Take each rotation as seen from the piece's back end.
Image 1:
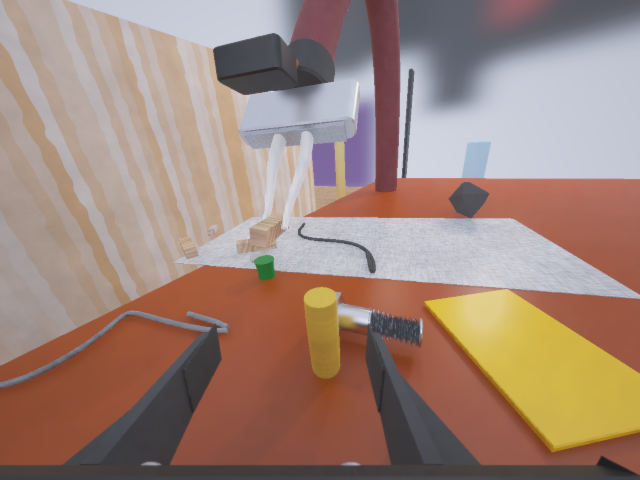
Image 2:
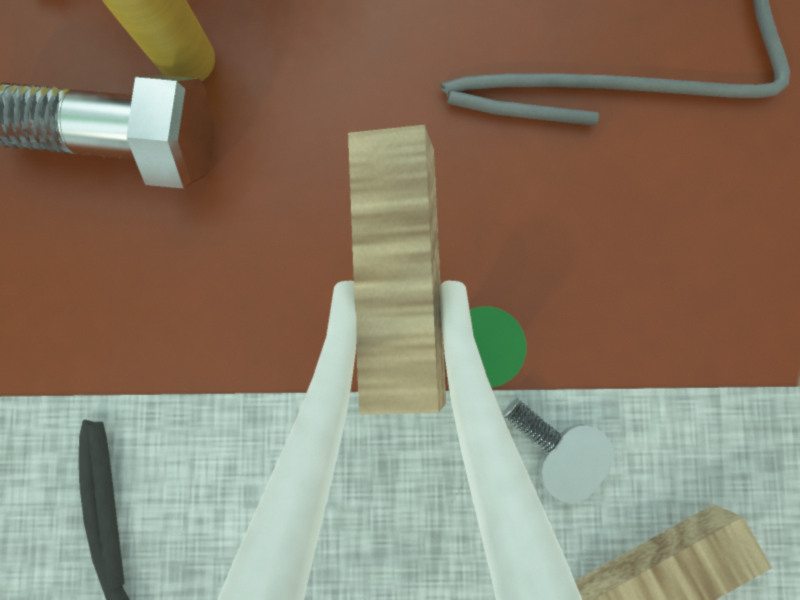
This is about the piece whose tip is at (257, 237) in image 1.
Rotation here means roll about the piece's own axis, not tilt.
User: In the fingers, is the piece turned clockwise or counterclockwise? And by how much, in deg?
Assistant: counterclockwise, 10°
